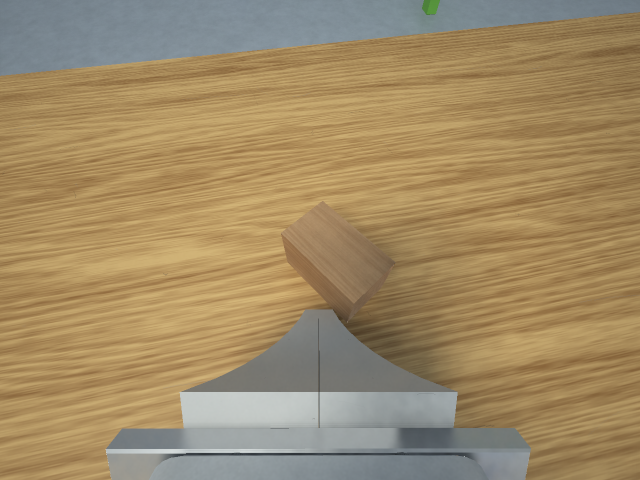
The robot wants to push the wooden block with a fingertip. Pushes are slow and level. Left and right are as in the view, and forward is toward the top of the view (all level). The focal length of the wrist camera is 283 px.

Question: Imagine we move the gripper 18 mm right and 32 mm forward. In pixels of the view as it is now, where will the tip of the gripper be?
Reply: [352, 261]

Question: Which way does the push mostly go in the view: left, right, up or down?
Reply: up

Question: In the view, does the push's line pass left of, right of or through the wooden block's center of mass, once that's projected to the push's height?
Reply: Right of it

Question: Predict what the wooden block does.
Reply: It slides, and turns counterclockwise by about 50° (seen from above).
